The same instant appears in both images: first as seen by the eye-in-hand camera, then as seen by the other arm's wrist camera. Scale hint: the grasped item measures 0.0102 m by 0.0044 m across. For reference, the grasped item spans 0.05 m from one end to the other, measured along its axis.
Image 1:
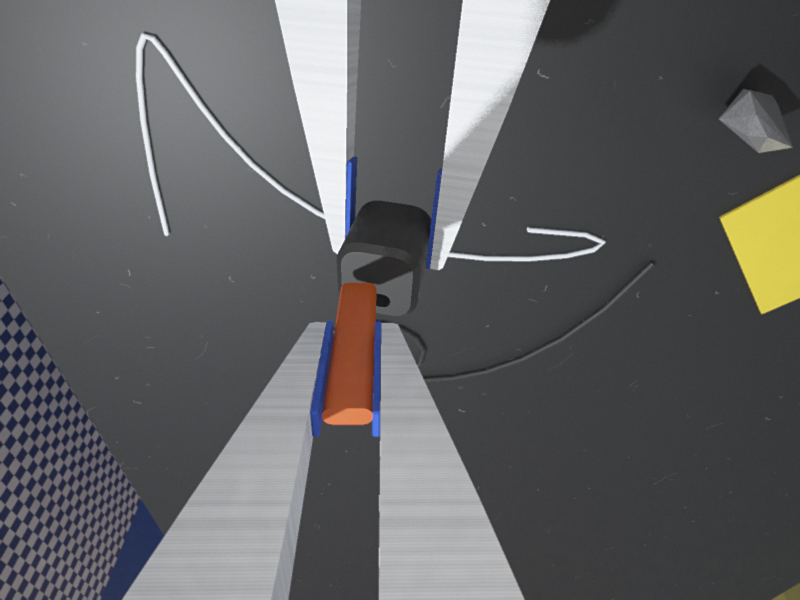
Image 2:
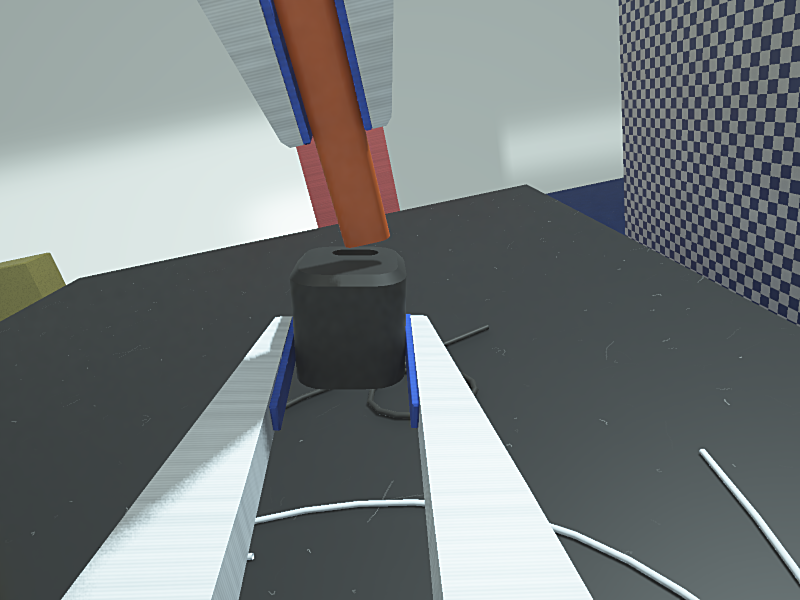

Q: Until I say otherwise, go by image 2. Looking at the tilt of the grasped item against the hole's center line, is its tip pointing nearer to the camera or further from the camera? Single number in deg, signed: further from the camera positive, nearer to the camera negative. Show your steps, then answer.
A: If it were straight, the grasped item would be seen about 76° from end-on
It's seen about 67° from end-on
Its tail end leans 76 - 67 = 9° nearer to the camera, so its tip points further from the camera
=> +9
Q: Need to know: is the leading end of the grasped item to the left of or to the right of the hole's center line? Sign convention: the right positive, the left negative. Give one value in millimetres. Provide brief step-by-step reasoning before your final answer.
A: Tip at [367, 240], hole at [355, 252]
Gap along the axis ≈ 4.8 mm
Pushed straight in, it lands at [367, 261]
Its miss has a component of 11.9 px to the right
Scale that way ≈ 4.38 px/mm
Offset = 11.9 / 4.38 = 2.7 mm
=> +2.7
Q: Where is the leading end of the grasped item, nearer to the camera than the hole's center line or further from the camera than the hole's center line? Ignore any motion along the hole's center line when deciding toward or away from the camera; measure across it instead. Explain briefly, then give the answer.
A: Image 2: tip at [367, 240], hole at [355, 252]
Image 1: tip at [358, 289], hole at [372, 299]
Let g be the gap along the axis, d the offset away from image 2's camera, and s the offset to the right in image 2
s ≈ 2.7 mm
In image 2 it looks 2.7 mm out along the axis: 0.96 g + 0.27 d = 2.7
In image 1 it looks -1.2 mm out along the axis: 0.69 g + 0.69 d + 0.21 s = -1.2
Solving: g = 4.9 mm, d = -7.5 mm
=> Nearer
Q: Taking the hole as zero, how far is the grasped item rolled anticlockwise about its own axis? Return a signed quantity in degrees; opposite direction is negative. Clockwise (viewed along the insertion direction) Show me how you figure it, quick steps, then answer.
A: Across its tip, its midline runs from [344, 245] to [389, 235]
Matched to the hole, that would run from [344, 244] to [389, 235]
So it's rolled about 2° anticlockwise
=> +2
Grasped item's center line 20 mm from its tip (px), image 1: [355, 329]
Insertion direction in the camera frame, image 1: [0.20, -0.65, 0.73]
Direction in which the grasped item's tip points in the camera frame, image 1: [-0.03, -0.53, 0.85]
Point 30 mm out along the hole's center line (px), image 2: [352, 116]
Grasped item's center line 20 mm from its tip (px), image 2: [343, 149]
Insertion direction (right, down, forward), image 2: [-0.01, 0.93, 0.36]
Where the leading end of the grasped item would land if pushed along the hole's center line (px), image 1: [363, 279]
